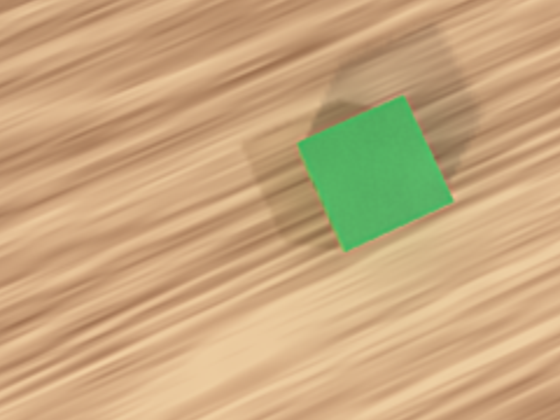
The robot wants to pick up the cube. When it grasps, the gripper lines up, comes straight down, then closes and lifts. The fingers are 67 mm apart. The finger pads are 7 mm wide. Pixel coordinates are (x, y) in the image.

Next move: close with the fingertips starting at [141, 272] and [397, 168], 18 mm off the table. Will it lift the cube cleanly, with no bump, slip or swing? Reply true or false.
false
